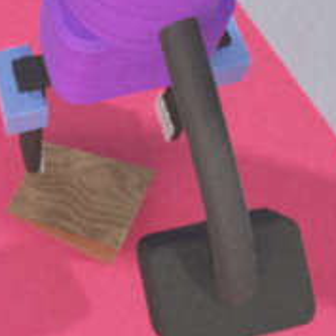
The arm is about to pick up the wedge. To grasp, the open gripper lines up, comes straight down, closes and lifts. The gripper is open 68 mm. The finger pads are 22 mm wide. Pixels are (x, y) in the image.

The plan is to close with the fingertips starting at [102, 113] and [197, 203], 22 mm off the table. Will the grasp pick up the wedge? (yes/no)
no
